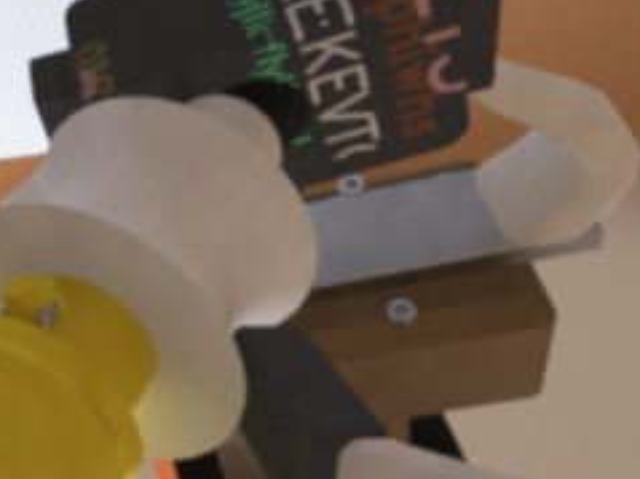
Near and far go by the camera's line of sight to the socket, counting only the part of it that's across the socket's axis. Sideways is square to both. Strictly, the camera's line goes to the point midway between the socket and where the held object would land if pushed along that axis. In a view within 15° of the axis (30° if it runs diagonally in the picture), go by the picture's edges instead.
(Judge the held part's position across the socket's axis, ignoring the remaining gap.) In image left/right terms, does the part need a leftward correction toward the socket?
No
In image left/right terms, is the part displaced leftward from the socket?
Yes
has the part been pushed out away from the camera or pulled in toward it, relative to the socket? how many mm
pulled in toward the camera, 2.3 mm
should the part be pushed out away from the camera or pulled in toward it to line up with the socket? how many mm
pushed out away from the camera, 2.3 mm
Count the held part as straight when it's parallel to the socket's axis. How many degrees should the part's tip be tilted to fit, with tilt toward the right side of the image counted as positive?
-29°
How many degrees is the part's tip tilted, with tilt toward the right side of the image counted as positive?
29°
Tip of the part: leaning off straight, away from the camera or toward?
Away
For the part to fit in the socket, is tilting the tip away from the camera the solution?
No
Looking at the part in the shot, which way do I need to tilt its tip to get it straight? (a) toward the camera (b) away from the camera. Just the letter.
a
